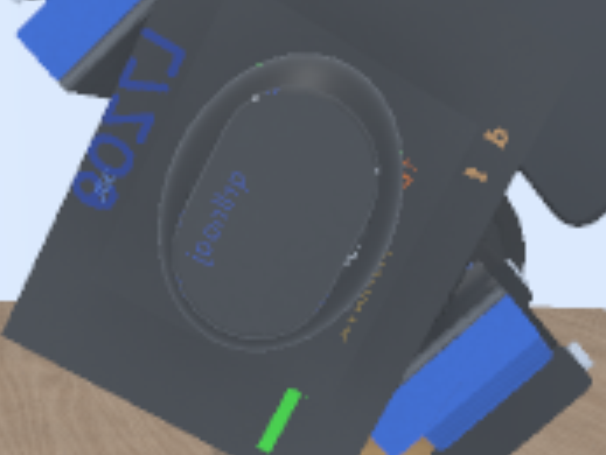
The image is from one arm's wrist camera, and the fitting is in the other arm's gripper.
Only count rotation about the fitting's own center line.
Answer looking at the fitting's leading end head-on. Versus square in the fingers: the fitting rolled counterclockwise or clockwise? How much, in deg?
Counterclockwise, 19.9°
